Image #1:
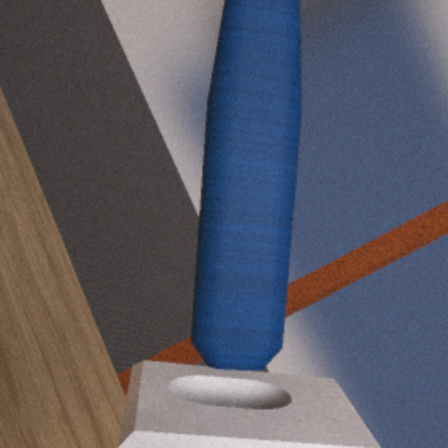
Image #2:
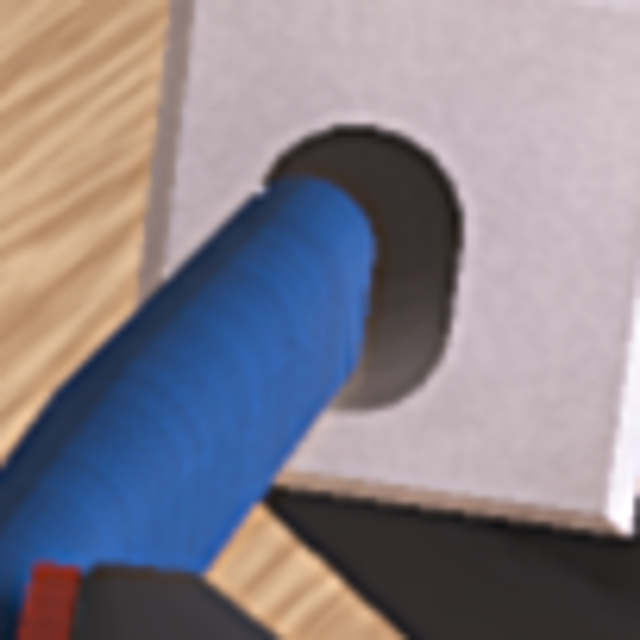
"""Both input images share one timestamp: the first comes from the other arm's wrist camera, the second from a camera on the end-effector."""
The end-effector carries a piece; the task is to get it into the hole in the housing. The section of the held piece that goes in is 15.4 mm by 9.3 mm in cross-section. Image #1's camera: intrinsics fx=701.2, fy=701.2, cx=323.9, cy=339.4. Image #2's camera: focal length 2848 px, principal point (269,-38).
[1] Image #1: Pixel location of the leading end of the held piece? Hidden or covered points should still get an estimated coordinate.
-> (235,367)
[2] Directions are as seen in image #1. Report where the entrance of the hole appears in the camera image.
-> (231,391)
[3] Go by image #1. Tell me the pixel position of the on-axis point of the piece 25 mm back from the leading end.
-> (246,217)
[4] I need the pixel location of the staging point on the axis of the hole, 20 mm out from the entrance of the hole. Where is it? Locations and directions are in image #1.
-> (248,273)
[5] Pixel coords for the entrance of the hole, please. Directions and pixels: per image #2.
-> (352,270)
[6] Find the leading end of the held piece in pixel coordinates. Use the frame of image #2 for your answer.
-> (312,272)
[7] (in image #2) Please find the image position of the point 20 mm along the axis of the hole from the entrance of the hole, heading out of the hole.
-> (332,358)
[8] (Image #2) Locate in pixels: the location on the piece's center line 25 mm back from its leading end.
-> (208,394)
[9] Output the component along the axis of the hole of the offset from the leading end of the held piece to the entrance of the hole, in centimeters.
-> 0.34 cm
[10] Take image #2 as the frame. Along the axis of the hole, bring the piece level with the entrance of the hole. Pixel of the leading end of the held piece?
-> (315,259)
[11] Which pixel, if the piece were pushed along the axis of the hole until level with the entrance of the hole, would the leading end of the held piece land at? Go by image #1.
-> (232,386)
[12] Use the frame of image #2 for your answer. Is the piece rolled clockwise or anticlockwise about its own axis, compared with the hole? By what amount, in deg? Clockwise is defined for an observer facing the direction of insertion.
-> 0°
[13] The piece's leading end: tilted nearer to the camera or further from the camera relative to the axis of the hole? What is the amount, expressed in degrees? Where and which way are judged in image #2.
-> Nearer, 4°
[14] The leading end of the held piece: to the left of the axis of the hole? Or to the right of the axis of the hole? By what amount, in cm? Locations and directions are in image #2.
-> Left, 0.25 cm
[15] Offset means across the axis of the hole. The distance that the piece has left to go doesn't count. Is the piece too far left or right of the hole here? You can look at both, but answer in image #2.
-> left
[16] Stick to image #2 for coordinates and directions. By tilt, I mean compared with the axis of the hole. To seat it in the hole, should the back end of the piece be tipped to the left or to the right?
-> right
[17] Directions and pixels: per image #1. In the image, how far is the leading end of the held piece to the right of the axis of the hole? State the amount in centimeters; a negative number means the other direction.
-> 0.01
